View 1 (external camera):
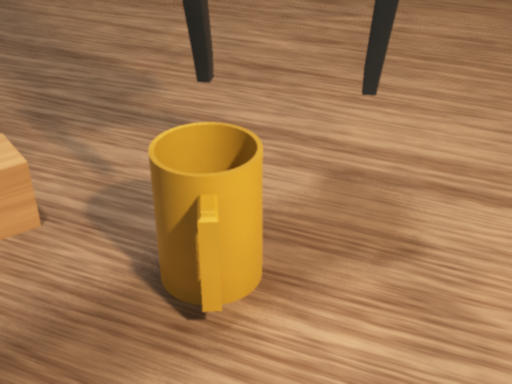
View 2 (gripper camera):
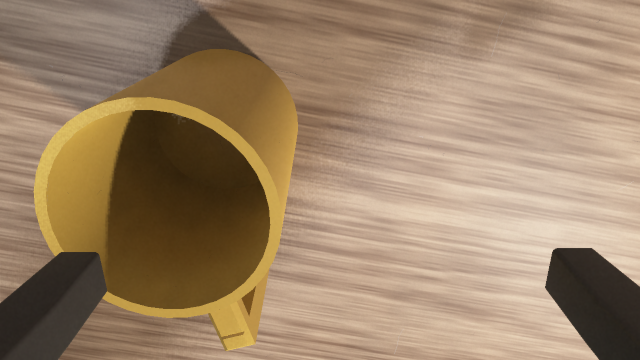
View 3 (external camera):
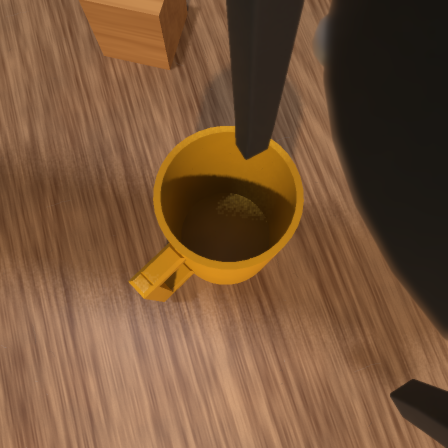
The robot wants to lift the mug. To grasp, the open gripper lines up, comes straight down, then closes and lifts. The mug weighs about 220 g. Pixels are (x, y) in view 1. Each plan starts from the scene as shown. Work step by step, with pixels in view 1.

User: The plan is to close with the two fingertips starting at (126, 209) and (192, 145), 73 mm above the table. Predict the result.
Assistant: Way in: clear.
The fingers overlap it by 29 mm from their tips.
They meet a corner or a slope.
That's too steep for friction to hold.
Answer: It slips out as the fingers close.

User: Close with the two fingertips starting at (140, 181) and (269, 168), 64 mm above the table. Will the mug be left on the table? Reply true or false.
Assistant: Way in: clear.
The fingers overlap it by 38 mm from their tips.
They meet a corner or a slope.
That's too steep for friction to hold.
Answer: true
